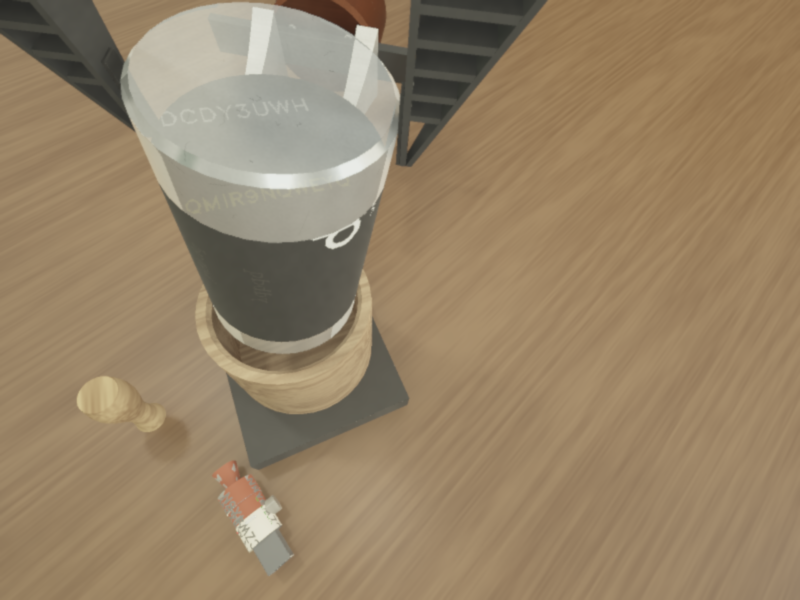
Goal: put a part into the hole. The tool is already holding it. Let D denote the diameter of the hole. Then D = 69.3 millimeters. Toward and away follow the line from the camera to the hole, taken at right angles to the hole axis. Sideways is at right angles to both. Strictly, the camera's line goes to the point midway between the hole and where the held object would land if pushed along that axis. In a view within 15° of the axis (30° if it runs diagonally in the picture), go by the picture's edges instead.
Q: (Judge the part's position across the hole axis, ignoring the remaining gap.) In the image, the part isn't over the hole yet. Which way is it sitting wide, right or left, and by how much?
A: Right, 2 mm

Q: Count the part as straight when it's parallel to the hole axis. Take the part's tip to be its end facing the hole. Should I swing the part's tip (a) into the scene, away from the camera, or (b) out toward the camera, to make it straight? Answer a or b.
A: b

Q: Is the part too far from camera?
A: Yes

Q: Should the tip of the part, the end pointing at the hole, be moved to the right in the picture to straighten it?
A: Yes

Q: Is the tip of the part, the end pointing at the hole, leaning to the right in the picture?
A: No
